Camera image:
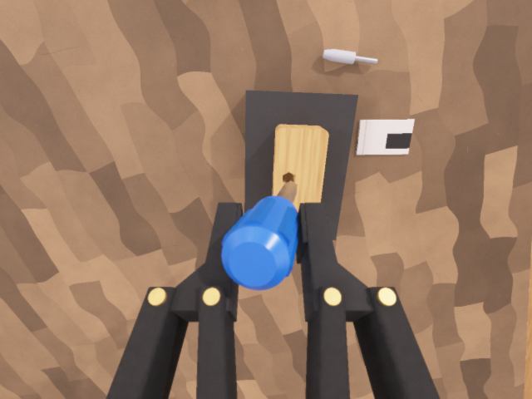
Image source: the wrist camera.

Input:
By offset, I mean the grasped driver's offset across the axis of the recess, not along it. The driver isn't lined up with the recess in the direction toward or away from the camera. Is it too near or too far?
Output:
Too near

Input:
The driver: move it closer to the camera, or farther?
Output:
Farther

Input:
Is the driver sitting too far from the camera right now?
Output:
No

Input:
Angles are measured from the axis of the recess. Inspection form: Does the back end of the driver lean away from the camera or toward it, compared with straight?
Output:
The back end leans 10° toward the camera.

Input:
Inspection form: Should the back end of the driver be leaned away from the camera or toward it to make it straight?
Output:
The back end should be leaned 10° away from the camera.

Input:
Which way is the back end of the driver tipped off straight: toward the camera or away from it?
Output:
The back end is tipped toward the camera.

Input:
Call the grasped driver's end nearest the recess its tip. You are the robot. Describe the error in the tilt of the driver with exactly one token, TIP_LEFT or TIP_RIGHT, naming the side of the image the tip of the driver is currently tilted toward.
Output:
TIP_RIGHT

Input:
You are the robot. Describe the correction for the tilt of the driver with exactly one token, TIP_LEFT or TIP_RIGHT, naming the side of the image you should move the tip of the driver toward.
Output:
TIP_LEFT

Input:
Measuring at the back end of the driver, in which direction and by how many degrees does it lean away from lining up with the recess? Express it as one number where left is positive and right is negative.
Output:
+8°
